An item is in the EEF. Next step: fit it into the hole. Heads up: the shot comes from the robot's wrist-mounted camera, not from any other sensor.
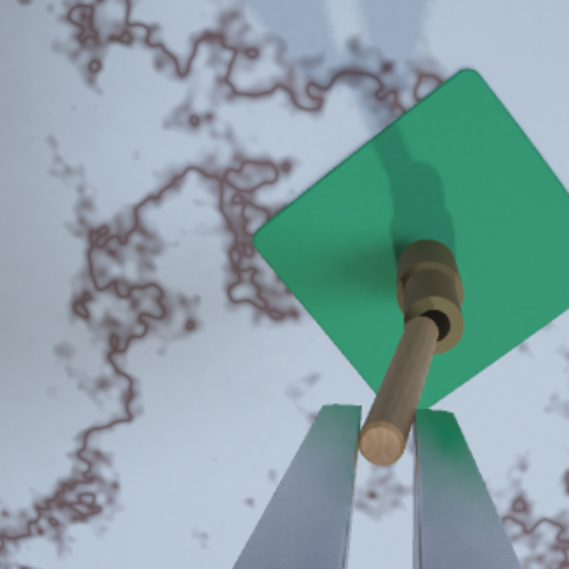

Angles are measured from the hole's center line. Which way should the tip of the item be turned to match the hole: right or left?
Left
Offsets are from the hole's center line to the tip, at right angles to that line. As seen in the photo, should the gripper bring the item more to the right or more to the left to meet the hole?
It should bring it more to the right.
